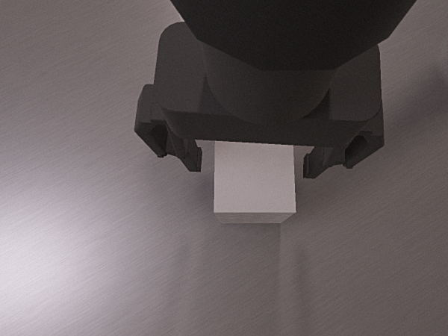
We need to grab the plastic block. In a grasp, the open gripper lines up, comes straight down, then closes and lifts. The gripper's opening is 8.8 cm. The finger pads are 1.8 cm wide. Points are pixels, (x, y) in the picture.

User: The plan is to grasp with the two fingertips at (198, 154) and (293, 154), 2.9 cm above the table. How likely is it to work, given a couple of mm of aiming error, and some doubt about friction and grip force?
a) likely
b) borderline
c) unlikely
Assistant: a
